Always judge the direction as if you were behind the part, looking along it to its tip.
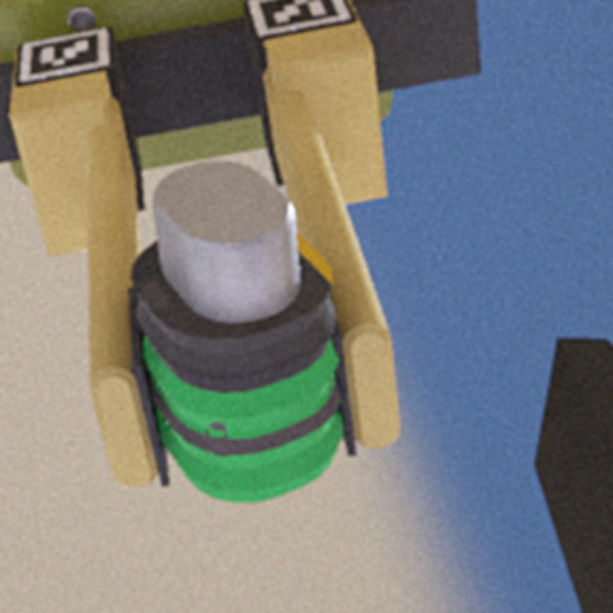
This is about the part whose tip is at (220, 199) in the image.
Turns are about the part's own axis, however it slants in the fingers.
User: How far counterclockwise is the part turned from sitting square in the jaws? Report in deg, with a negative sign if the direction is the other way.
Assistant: -20
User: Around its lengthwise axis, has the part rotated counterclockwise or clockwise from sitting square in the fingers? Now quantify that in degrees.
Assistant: 20° clockwise
